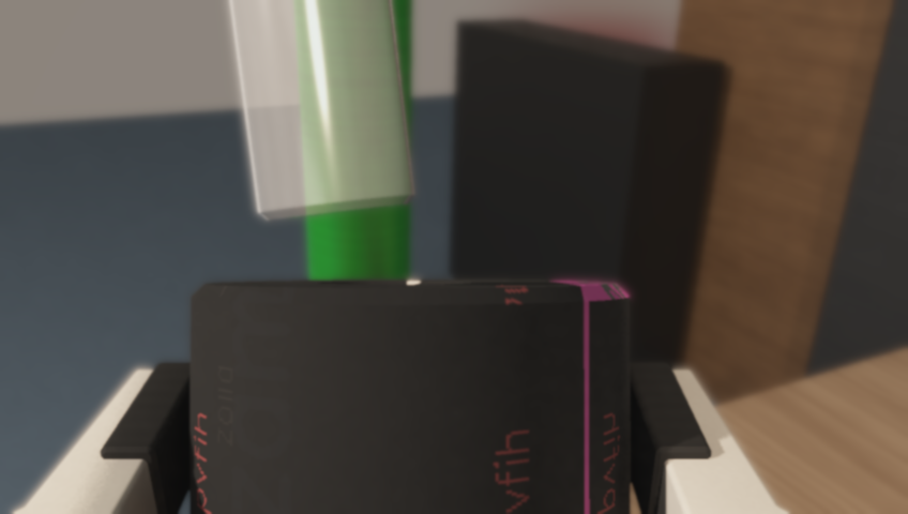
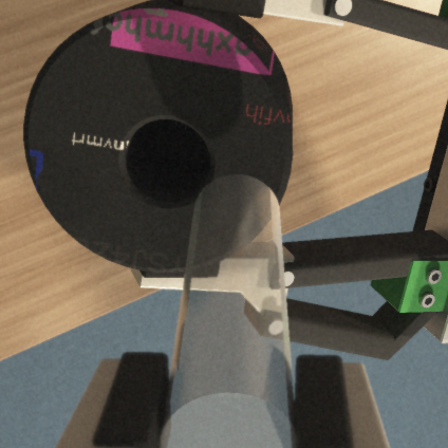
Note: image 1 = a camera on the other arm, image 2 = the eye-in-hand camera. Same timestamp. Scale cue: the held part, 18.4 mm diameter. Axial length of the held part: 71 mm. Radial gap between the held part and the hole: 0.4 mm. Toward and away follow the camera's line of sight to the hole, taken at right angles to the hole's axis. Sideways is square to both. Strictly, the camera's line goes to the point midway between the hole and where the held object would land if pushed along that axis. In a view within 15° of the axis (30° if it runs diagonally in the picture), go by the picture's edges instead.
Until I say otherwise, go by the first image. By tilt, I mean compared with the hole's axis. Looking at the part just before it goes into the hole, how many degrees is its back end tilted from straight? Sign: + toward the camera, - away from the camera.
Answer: +3°
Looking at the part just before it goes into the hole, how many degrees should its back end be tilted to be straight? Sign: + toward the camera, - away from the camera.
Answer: -3°
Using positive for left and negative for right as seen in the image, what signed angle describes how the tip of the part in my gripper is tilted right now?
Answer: -7°
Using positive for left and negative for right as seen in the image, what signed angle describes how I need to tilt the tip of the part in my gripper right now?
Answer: 7°
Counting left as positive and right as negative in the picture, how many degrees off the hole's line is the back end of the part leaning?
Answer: 7°
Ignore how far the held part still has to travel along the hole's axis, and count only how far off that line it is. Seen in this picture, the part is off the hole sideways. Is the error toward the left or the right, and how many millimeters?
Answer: Toward the left, 7.2 mm
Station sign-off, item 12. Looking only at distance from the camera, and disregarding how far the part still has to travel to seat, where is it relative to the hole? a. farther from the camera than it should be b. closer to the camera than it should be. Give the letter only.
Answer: b
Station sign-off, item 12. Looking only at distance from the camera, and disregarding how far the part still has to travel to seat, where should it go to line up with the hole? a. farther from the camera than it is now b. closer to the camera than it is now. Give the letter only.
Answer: a
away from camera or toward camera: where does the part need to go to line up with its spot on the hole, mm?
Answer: away from camera, 16.7 mm
